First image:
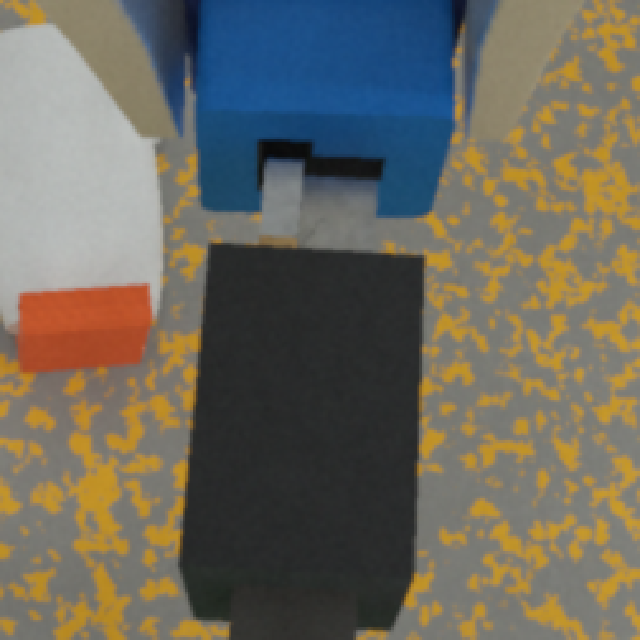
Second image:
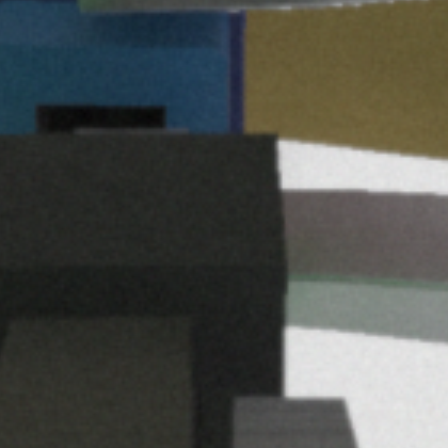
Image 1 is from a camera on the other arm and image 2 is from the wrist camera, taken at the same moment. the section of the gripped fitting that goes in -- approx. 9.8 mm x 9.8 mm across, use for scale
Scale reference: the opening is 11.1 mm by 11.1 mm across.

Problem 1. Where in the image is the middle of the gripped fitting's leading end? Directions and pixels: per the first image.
(321, 184)
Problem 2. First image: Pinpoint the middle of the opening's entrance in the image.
(320, 167)
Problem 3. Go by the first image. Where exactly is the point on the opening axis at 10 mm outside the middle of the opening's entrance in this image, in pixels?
(318, 270)
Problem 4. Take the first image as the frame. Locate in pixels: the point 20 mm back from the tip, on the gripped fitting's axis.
(307, 402)
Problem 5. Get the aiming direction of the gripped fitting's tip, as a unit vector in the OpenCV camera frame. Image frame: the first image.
[0.05, -0.91, 0.42]
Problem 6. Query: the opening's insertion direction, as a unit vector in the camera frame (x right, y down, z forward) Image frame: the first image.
[0.01, -0.91, 0.41]
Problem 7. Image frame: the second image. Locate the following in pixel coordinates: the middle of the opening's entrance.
(102, 165)
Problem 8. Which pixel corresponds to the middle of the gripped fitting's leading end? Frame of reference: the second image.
(134, 179)
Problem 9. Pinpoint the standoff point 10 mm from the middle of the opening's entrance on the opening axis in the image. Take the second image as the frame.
(92, 213)
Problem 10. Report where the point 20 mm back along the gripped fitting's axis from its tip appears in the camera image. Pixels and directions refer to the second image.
(120, 276)
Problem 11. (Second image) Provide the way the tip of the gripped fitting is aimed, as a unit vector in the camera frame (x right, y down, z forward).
[-0.01, -0.43, 0.90]
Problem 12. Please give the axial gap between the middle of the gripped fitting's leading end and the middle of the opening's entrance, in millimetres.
3.0
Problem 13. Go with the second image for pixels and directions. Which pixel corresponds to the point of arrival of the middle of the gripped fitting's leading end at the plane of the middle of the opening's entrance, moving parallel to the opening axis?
(137, 165)
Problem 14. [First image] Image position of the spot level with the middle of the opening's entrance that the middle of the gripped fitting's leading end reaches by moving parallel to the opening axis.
(321, 153)
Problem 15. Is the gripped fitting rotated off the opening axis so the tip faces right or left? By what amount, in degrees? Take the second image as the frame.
0 deg
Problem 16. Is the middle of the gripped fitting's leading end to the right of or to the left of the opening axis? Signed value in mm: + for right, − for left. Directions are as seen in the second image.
3.1
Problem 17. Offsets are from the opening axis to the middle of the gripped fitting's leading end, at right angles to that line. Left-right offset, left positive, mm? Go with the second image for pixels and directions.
-3.1 mm
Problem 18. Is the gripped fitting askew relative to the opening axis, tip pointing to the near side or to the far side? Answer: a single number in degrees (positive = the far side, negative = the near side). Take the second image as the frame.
3
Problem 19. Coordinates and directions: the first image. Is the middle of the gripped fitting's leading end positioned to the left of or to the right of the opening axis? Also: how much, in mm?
0.1 mm right
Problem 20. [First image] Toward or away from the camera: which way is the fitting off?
Toward the camera
